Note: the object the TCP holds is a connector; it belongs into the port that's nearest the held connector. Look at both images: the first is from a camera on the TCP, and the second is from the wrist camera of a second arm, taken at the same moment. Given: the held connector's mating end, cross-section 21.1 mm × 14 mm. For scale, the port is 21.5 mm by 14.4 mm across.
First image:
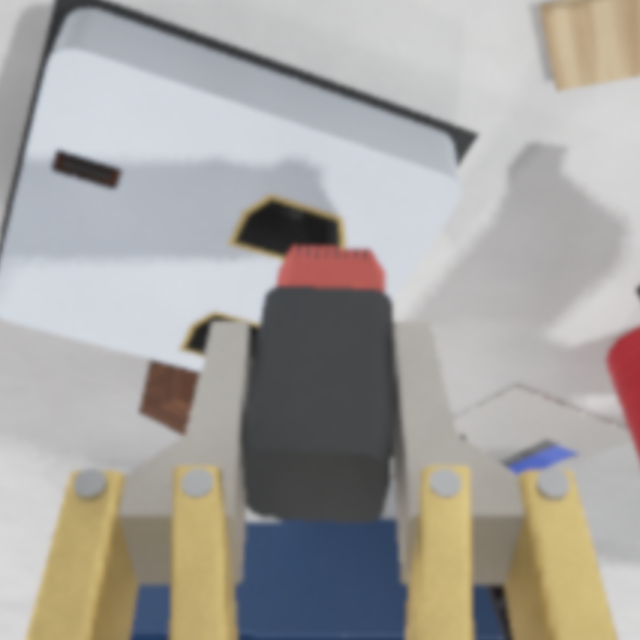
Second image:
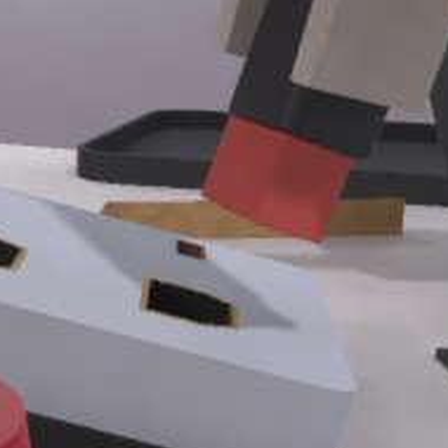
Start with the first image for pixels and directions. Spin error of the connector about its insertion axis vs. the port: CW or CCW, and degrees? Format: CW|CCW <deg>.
CCW 22
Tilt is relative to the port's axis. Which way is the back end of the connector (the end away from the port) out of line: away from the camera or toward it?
Toward it
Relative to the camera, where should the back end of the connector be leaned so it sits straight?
Away from the camera
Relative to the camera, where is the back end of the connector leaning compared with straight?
Toward the camera
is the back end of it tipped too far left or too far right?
left
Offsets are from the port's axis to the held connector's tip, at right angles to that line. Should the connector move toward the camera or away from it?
away
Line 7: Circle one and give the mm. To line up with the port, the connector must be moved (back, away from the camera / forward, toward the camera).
Back, away from the camera, 5 mm
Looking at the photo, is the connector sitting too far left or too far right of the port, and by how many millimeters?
Too far right, 8 mm
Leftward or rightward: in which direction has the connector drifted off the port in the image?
Rightward
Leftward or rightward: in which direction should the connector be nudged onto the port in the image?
Leftward
